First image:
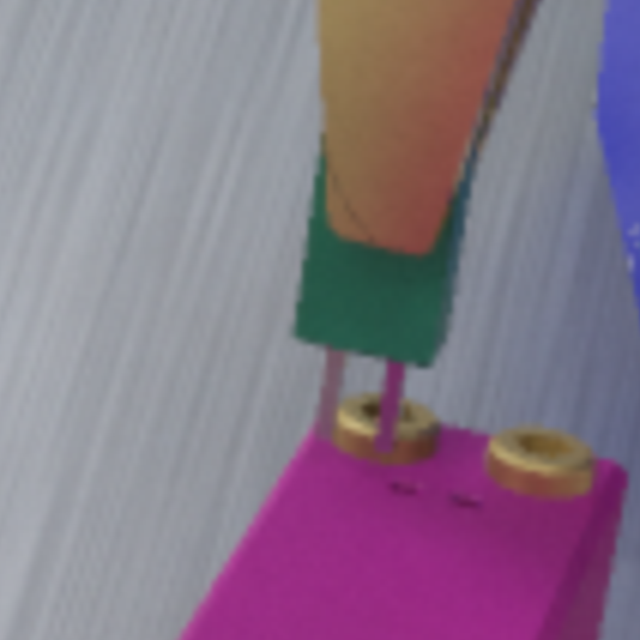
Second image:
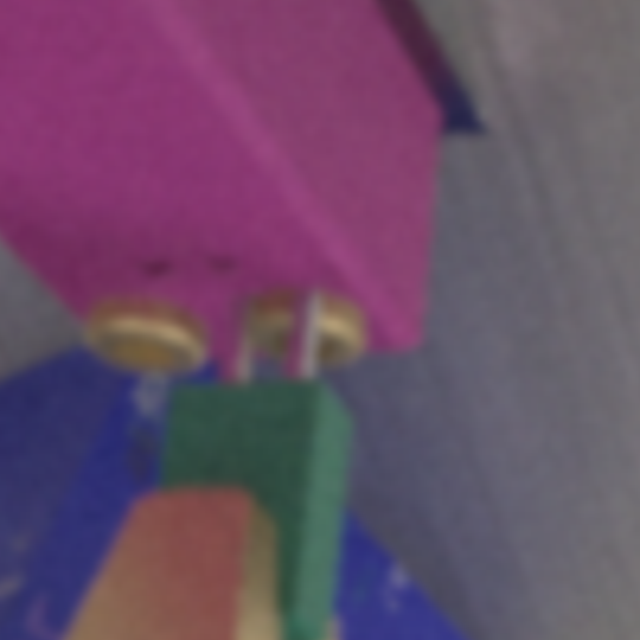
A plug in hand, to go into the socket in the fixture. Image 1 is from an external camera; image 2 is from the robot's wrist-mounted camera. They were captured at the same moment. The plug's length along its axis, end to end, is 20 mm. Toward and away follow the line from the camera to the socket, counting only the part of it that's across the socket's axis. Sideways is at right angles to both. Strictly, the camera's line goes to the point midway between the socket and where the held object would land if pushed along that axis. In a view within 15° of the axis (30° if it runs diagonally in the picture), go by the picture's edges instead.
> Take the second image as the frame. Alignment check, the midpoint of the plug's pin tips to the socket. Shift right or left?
Left
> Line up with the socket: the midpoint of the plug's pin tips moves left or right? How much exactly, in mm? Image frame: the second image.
Left, 4.5 mm
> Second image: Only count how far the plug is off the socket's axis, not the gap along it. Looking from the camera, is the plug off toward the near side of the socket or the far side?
Near side
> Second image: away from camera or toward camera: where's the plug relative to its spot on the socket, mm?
toward camera, 2.2 mm
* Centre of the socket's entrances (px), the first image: (435, 493)
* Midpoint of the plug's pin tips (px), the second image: (275, 297)
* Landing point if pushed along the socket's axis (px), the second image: (279, 263)
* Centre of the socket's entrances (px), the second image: (189, 268)
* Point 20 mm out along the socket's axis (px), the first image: (489, 163)
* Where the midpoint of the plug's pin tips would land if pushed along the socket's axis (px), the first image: (349, 475)
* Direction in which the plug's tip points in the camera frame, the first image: [-0.14, 0.90, 0.40]
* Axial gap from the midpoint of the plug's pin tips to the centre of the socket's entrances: 2.1 mm
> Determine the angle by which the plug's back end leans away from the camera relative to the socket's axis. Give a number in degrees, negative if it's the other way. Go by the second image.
-0.8
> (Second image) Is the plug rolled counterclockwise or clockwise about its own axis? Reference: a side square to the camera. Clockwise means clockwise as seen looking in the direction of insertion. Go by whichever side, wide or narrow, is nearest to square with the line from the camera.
Counterclockwise
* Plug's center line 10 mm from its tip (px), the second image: (255, 463)
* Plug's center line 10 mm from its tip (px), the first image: (379, 279)
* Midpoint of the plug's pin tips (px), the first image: (354, 442)
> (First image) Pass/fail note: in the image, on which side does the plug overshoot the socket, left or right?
Left
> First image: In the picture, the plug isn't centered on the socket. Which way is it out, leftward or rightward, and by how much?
Leftward, 5.0 mm
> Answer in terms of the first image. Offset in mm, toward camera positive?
-0.7 mm
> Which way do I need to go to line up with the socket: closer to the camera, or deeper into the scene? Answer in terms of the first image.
Closer to the camera.
